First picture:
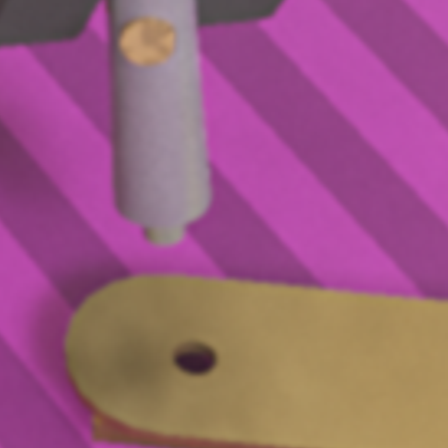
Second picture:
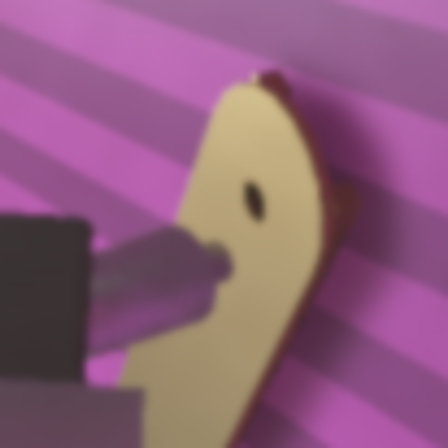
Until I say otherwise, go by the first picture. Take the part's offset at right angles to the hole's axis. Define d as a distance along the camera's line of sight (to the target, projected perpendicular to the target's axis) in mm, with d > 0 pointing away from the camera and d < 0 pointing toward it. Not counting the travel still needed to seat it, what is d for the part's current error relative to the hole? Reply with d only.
7.7
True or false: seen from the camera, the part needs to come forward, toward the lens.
True
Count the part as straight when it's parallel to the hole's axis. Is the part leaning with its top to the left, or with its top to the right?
Top to the left
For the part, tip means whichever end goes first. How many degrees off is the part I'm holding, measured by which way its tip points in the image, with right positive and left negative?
8°
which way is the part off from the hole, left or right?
left
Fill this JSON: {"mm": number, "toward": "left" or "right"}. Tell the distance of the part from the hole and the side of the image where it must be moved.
{"mm": 4.8, "toward": "right"}
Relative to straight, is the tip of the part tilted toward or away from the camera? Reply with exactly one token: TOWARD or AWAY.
TOWARD
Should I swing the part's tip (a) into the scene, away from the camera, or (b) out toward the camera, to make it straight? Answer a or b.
a
